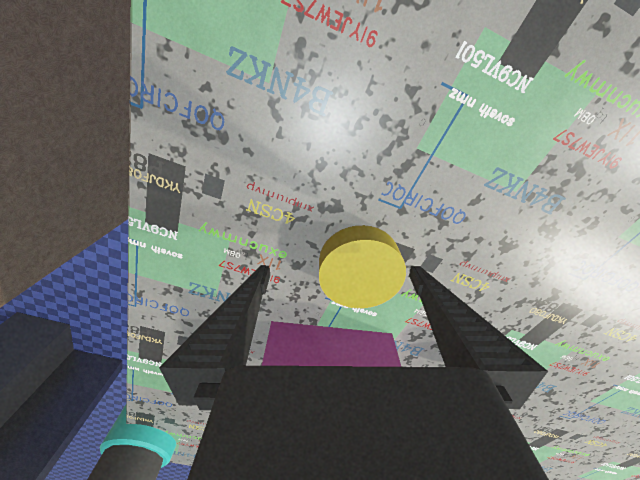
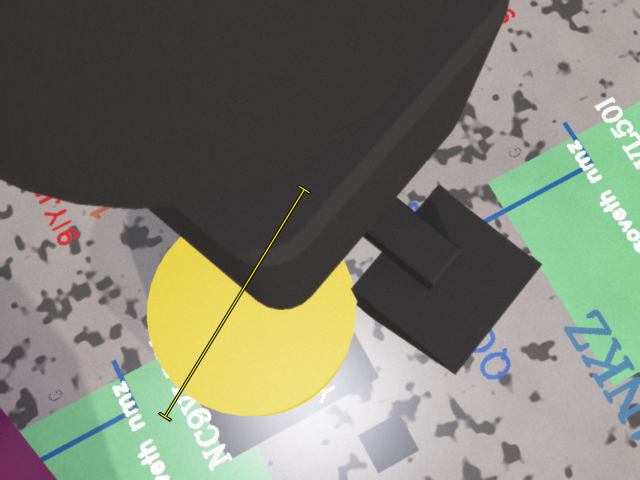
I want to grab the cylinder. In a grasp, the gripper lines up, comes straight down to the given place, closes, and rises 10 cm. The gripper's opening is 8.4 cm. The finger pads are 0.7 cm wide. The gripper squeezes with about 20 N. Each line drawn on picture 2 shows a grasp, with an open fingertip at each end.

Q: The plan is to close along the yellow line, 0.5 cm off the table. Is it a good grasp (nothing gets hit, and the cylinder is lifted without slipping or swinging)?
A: Yes.

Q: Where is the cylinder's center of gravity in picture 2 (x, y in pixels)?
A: (254, 313)
